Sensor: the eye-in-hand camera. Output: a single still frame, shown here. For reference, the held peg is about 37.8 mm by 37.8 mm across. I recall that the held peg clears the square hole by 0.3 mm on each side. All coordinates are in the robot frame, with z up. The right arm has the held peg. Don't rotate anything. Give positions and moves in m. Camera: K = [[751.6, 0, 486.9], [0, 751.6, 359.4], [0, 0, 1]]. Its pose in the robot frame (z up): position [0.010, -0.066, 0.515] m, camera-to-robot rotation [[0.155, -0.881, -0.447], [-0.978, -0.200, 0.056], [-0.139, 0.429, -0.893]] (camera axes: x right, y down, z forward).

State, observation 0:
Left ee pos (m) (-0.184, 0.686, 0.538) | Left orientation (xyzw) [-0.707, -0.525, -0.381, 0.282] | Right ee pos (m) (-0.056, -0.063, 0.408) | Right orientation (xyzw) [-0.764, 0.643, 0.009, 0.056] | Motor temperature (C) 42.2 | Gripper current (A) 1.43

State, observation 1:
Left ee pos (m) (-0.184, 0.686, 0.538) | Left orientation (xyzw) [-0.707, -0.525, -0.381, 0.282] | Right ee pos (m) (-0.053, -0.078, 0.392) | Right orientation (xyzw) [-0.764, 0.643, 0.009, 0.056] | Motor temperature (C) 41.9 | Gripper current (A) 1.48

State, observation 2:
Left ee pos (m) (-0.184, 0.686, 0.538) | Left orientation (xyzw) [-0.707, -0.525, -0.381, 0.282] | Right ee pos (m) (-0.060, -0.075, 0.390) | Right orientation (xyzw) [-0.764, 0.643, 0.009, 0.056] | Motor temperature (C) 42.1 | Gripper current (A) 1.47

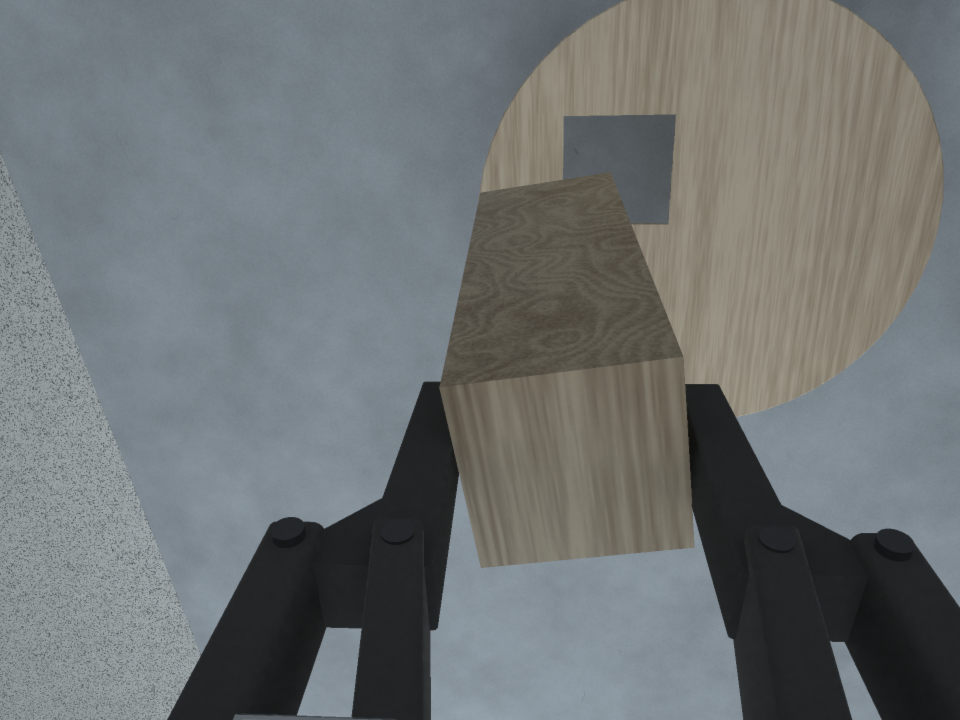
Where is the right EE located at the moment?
(-0.060, -0.075, 0.390)
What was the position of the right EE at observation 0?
(-0.056, -0.063, 0.408)
